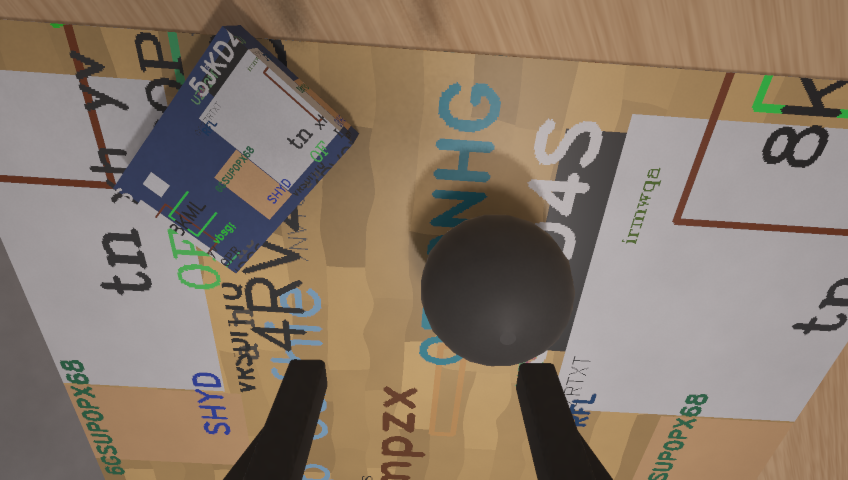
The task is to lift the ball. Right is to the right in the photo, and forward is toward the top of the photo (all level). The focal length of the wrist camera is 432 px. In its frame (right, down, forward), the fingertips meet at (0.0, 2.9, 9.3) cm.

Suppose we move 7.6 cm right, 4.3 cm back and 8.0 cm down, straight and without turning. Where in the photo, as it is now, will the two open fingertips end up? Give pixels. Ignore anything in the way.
(554, 311) and (650, 313)

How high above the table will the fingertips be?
3.5 cm

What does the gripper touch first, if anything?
The ball

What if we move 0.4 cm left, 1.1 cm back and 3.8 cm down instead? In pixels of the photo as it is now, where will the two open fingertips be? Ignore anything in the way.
(344, 307) and (478, 309)

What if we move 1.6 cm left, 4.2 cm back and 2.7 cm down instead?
(307, 409) and (436, 411)

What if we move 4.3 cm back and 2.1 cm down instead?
(355, 428) and (490, 430)
